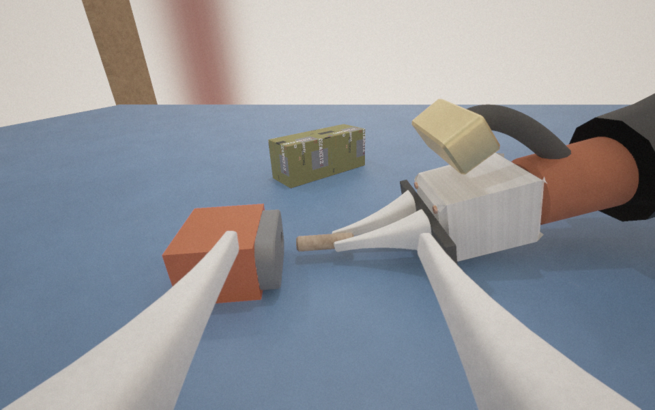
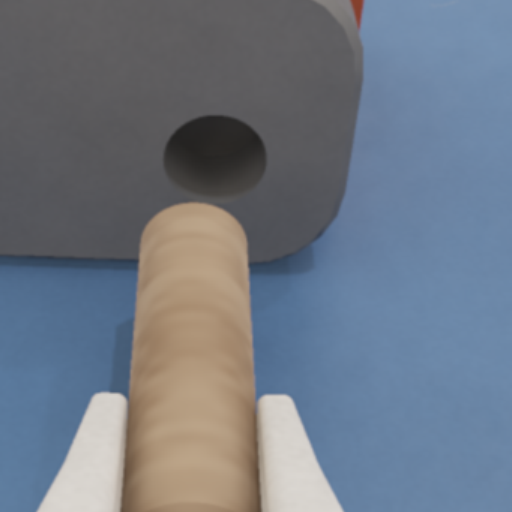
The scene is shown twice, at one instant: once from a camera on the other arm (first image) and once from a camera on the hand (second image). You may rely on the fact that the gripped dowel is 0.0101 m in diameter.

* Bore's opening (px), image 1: (281, 239)
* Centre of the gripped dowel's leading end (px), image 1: (296, 244)
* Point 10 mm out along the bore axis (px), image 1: (296, 238)
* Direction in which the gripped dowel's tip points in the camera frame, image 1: [-1.00, 0.07, -0.05]
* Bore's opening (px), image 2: (215, 160)
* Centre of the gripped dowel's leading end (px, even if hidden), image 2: (193, 239)
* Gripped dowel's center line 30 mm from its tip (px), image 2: (191, 474)
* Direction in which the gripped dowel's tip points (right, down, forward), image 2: [0.01, -0.63, 0.78]
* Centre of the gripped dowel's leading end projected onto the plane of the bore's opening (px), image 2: (194, 185)
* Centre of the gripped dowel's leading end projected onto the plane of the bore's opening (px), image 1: (282, 245)

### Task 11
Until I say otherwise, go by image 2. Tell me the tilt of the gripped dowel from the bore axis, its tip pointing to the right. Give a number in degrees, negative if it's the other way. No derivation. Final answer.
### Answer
0

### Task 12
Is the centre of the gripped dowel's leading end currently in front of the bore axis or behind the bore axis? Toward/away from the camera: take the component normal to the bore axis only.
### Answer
Behind

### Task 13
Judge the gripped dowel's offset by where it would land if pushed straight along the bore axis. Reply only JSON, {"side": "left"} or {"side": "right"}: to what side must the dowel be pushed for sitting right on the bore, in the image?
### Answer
{"side": "right"}

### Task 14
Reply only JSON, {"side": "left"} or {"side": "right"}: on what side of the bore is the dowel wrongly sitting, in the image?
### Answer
{"side": "left"}
